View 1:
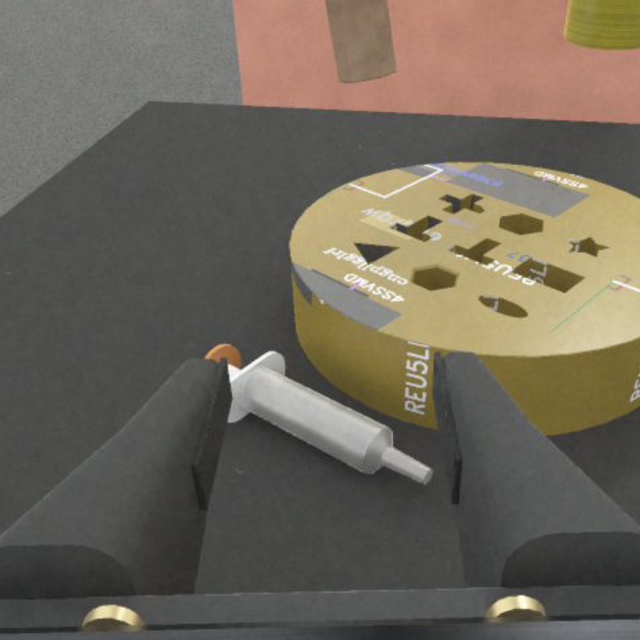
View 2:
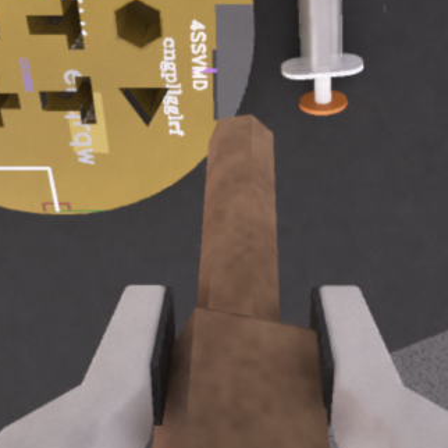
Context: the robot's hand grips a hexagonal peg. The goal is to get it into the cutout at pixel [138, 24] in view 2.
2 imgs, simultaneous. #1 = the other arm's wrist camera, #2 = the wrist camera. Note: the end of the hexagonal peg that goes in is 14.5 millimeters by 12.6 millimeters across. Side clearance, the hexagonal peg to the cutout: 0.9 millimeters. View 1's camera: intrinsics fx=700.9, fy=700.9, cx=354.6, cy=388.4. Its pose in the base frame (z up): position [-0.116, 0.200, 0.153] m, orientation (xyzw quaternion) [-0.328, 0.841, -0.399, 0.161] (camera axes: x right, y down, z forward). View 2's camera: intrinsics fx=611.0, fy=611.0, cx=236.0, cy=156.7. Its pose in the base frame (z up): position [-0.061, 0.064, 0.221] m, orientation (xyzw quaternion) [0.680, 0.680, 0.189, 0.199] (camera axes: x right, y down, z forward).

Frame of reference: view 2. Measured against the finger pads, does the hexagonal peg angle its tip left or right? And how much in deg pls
Right, 1 degree
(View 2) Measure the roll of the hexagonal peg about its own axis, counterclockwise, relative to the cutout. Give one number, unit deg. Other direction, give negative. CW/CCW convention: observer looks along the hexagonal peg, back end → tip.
-20
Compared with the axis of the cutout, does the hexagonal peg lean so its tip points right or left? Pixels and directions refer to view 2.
Left
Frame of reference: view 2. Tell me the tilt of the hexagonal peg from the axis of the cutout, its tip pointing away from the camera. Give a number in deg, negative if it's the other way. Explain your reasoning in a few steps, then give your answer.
If it were straight, the hexagonal peg would be seen about 30° from end-on
It's seen about 43° from end-on
Its back end leans 43 - 30 = 13° away from the camera, so its tip points towards the camera
Final answer: -13
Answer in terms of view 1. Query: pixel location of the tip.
(367, 77)
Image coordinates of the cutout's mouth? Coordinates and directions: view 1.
(434, 277)
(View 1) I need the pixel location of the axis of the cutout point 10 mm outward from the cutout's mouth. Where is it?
(436, 250)
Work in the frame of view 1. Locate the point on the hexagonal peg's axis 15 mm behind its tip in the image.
(357, 10)
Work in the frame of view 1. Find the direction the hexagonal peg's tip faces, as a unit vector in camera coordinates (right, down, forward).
[0.17, 0.86, 0.49]
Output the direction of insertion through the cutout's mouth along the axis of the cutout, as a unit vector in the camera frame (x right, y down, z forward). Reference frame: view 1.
[0.01, 0.78, 0.63]
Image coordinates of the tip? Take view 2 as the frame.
(240, 136)
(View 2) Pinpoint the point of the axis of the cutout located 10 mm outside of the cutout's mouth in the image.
(133, 36)
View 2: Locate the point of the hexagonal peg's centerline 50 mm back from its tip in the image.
(236, 344)
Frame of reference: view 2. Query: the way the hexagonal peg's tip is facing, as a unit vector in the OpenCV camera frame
[0.02, -0.71, 0.70]
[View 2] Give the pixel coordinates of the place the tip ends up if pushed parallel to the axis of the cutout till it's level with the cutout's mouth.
(242, 26)
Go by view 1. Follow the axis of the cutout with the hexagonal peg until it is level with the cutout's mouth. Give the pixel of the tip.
(367, 316)
